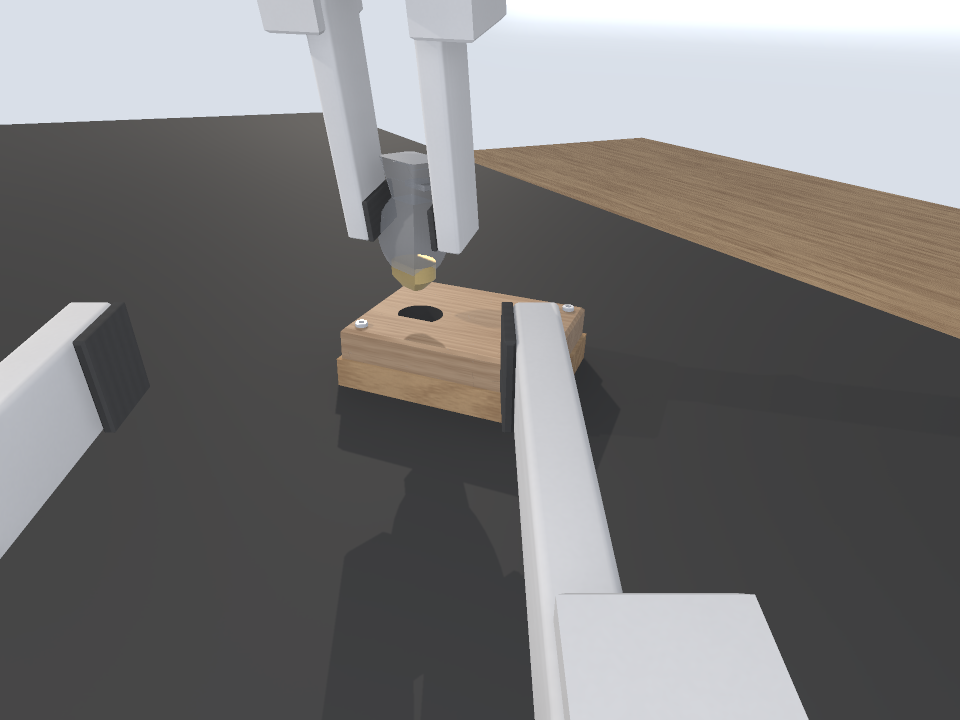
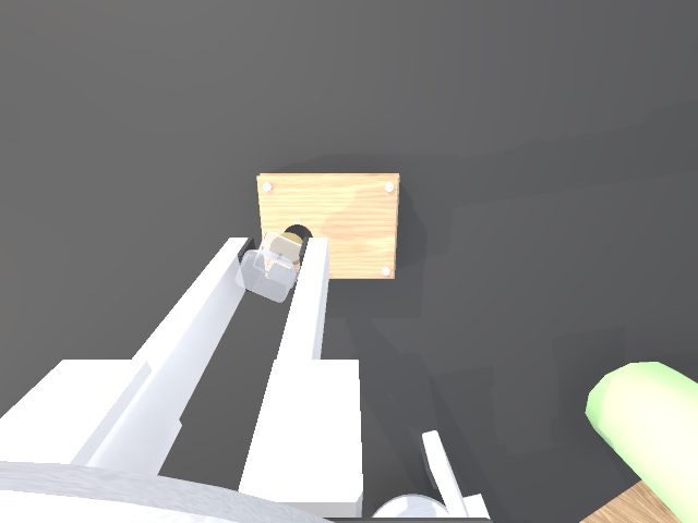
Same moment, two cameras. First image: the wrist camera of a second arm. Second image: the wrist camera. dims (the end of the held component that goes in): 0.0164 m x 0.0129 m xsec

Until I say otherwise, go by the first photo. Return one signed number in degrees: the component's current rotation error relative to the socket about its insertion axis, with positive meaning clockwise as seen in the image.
26
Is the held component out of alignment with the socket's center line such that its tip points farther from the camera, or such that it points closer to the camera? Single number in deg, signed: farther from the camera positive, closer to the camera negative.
0
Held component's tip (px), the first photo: x=413, y=286
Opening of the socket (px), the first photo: x=420, y=314
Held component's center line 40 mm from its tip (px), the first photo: x=412, y=175
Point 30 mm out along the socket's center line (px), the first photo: x=419, y=235
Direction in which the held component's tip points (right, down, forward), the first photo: [-0.03, 0.89, 0.46]
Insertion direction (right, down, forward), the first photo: [-0.03, 0.89, 0.46]
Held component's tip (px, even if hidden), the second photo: x=290, y=246
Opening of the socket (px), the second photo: x=297, y=239
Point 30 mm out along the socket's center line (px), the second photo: x=286, y=253
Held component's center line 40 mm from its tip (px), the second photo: x=269, y=271
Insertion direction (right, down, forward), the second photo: [0.00, -0.29, 0.96]
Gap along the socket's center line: 10.9 mm
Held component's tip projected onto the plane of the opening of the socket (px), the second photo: x=294, y=241
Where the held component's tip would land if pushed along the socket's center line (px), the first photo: x=414, y=314
